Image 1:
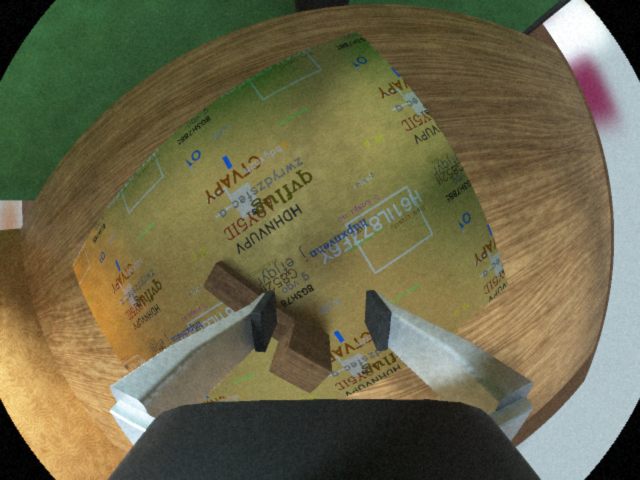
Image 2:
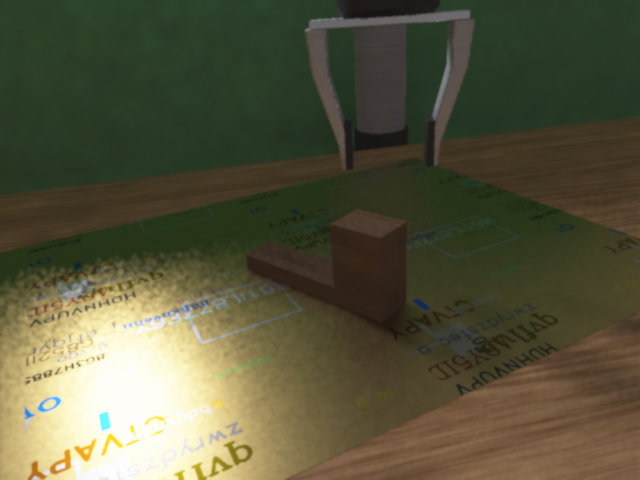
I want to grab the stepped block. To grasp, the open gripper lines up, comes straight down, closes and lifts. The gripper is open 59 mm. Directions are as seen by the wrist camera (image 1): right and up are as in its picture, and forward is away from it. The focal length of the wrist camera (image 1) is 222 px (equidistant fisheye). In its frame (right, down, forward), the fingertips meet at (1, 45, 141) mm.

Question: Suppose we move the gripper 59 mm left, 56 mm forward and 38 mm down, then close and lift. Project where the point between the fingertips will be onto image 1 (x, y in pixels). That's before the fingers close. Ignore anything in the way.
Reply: (259, 326)

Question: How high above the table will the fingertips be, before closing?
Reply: 38 mm

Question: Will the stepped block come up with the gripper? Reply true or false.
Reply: false

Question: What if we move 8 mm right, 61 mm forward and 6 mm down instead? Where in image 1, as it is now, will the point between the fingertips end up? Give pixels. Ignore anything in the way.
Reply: (329, 294)

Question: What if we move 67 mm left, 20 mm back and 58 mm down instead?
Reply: (224, 387)

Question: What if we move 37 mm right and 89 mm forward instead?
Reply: (355, 282)

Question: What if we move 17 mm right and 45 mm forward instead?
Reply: (340, 292)

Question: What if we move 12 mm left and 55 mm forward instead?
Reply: (307, 289)

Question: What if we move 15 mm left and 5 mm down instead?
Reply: (298, 314)

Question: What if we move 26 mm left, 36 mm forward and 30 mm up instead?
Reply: (288, 258)

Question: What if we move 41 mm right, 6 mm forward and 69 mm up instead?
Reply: (380, 204)
